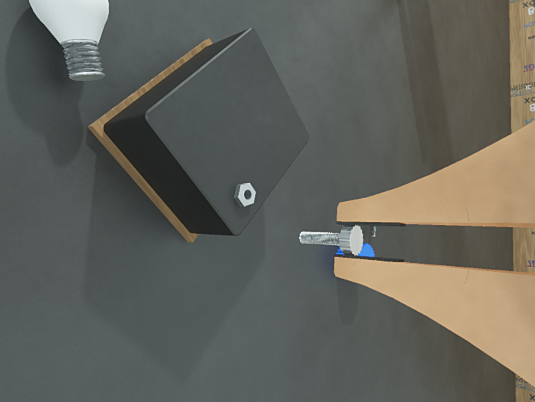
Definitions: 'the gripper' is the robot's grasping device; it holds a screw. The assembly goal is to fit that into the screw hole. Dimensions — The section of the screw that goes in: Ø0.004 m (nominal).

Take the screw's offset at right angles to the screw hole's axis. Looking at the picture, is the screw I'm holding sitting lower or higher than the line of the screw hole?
lower
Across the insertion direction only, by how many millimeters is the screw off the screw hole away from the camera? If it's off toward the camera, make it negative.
-12 mm
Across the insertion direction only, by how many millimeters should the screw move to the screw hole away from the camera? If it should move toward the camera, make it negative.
+12 mm
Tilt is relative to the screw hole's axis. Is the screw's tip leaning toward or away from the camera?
It's leaning toward the camera.
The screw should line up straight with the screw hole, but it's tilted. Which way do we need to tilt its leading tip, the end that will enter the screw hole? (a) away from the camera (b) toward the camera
a
